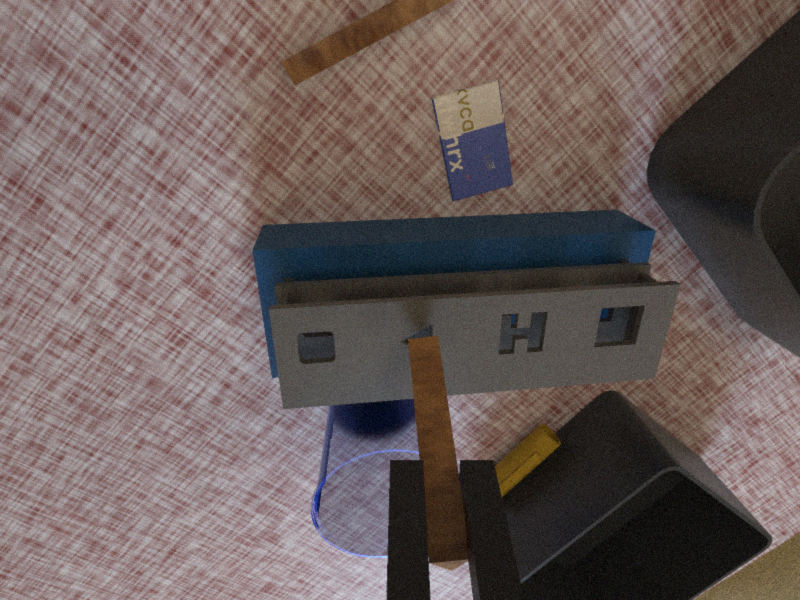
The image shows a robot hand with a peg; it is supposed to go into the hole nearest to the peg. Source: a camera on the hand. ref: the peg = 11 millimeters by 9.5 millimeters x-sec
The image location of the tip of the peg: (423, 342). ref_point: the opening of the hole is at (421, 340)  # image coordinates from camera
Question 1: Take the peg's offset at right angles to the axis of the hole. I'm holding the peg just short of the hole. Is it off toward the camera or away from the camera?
It's off toward the camera.
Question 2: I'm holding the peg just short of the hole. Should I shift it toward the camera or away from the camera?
I should shift it away from the camera.
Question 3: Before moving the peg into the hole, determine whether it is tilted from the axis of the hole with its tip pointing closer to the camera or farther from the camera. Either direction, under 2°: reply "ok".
closer
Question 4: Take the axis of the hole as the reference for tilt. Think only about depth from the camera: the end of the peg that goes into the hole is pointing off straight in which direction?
Toward the camera
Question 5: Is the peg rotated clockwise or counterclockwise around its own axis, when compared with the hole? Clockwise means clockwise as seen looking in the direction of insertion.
clockwise
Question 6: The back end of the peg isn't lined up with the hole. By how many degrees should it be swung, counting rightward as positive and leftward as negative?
+8°
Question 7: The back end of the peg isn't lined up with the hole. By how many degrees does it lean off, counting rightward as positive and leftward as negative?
-8°
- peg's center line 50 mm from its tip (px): (439, 474)
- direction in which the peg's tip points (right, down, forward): [-0.06, -0.73, 0.68]
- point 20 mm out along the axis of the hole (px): (431, 370)
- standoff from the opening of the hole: 0.46 cm
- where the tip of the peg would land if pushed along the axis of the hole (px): (421, 336)
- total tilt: 20°
